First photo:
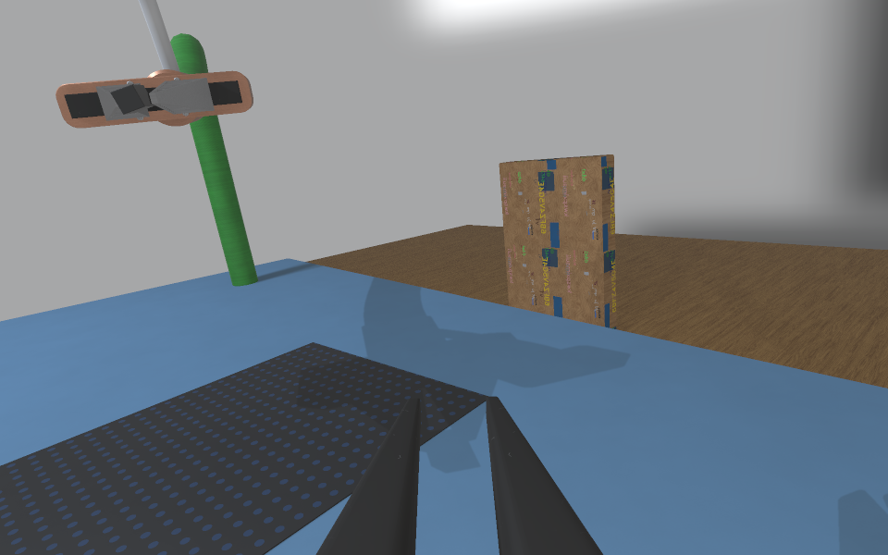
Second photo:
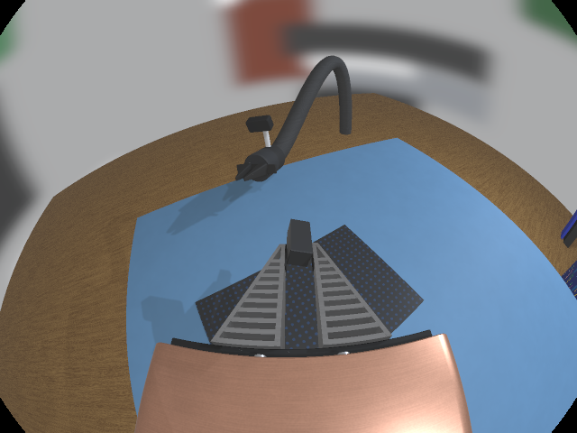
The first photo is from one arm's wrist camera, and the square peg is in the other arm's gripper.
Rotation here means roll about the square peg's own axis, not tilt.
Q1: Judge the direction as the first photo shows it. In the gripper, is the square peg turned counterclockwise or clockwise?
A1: counterclockwise
